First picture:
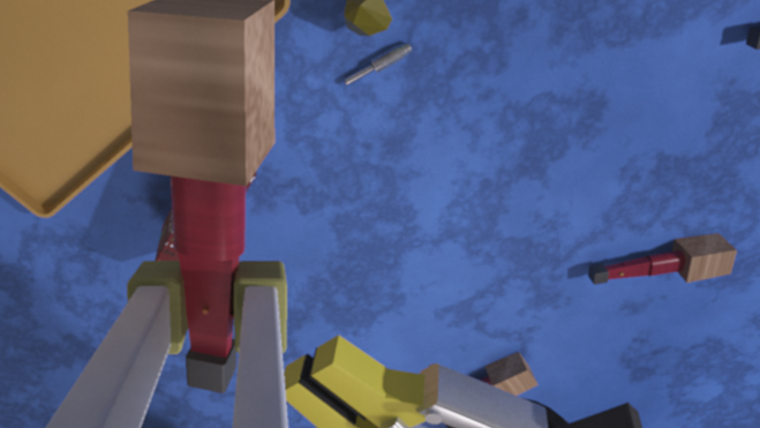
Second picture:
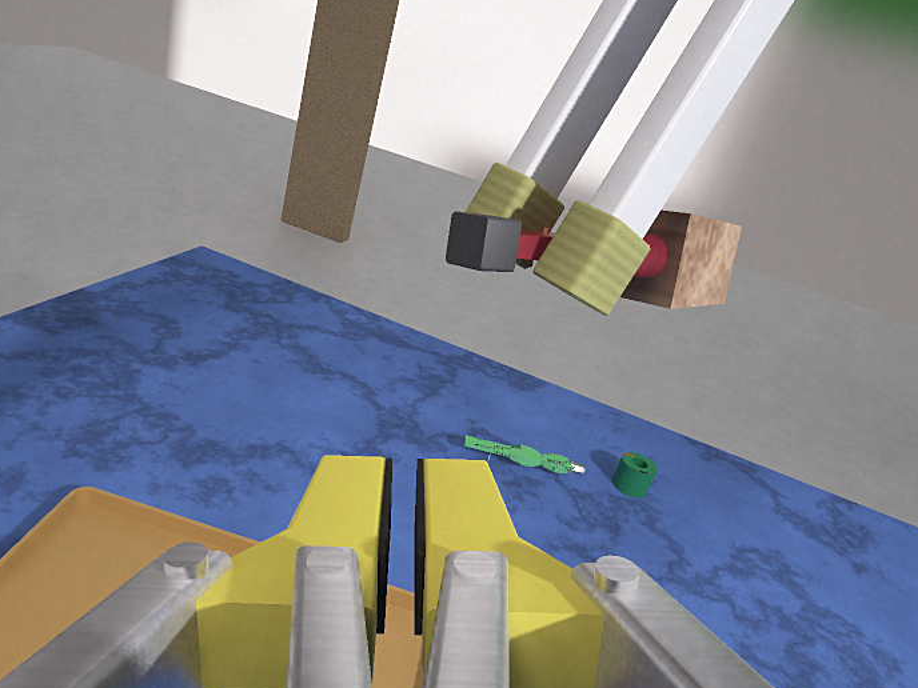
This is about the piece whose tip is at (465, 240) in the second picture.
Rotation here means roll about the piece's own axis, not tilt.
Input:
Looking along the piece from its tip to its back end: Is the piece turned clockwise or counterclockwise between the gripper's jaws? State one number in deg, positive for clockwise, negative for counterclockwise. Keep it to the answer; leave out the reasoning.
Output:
-15
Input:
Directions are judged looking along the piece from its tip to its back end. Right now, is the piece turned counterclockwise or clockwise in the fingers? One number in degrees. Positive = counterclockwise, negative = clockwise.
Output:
15
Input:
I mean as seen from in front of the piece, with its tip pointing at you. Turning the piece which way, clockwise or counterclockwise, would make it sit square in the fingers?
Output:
clockwise
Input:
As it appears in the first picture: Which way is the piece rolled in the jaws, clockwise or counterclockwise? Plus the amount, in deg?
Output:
clockwise, 15°
